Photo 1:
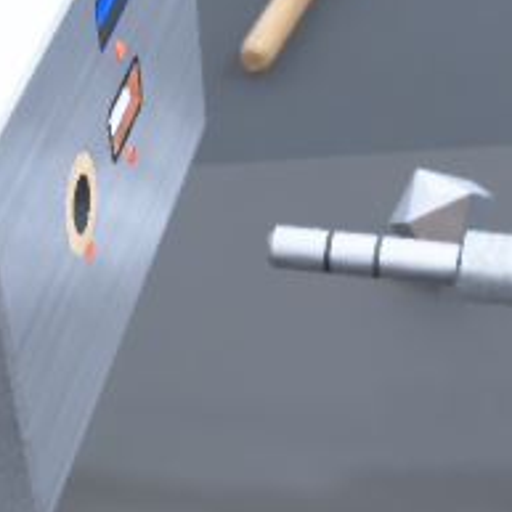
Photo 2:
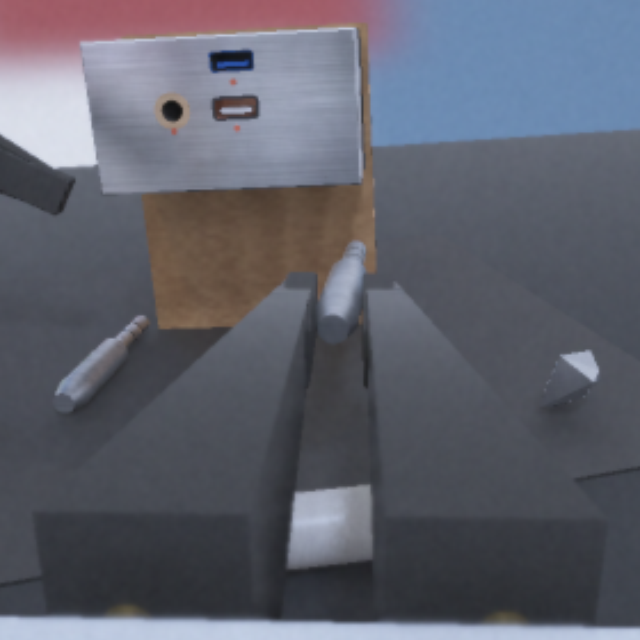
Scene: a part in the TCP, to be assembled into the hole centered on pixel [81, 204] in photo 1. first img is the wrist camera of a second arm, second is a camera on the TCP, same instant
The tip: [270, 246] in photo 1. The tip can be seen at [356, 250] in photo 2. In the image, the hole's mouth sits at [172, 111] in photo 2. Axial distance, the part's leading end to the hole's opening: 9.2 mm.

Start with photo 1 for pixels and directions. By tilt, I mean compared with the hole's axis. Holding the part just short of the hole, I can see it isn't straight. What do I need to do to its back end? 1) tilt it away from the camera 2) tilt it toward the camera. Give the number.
1
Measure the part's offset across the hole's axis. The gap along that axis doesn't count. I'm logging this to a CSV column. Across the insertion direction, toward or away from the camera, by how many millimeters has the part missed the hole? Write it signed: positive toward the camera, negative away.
-71.3
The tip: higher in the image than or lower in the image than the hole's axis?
Lower
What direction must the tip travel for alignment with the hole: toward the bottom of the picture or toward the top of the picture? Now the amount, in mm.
3.1 mm up
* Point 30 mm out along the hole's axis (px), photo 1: [347, 228]
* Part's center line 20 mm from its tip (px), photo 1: [399, 259]
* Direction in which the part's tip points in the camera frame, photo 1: [-0.98, -0.13, 0.14]
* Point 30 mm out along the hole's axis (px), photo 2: [142, 119]
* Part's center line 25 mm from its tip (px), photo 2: [349, 272]
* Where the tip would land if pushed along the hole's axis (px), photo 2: [357, 242]
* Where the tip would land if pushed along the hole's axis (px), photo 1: [211, 240]
